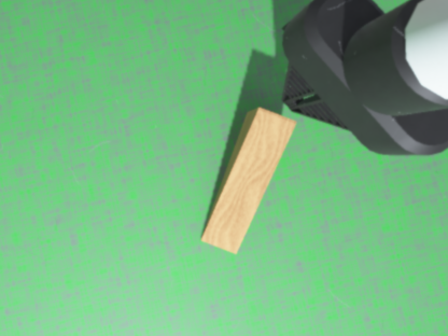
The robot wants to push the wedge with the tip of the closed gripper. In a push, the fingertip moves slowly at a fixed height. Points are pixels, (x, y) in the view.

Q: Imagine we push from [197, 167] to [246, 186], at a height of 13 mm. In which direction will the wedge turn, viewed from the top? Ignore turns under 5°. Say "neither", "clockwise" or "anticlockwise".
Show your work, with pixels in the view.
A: In the view, it goes mostly right.
The center of mass is at [251, 163].
The push's line passes below the center of mass.
Pushing right, below the center of mass, turns it counterclockwise.
Answer: anticlockwise
